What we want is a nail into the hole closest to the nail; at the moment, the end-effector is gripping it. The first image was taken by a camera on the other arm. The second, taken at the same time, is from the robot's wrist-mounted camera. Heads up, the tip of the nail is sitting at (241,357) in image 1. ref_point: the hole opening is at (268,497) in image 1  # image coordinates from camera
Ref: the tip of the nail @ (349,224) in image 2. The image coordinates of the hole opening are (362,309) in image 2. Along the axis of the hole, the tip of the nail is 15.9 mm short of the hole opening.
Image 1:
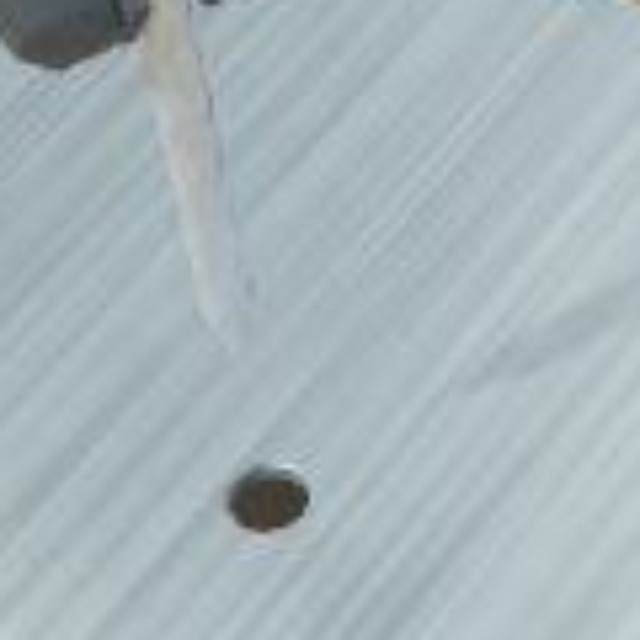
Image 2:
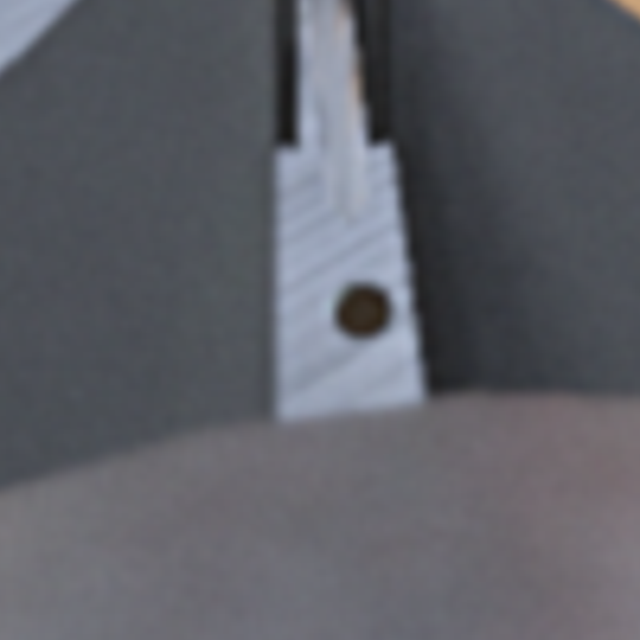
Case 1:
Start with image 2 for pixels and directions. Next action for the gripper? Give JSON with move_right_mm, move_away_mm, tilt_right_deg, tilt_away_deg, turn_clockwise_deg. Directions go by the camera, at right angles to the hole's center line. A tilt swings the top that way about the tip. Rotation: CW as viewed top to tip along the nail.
{"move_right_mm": 0.4, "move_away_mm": 0.2, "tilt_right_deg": 0, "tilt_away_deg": 0, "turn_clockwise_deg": 0}

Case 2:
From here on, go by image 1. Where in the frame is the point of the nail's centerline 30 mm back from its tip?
(173,61)

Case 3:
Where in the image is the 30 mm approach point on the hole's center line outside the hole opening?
(207,231)

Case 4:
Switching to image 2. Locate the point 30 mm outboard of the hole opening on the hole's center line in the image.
(345,136)

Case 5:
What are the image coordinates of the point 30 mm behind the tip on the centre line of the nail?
(331,31)

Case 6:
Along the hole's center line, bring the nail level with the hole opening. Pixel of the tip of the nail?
(358,311)

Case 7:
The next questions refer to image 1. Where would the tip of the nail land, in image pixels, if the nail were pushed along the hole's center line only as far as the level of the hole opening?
(272,492)

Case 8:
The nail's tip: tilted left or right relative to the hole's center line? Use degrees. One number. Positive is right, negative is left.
+0.2
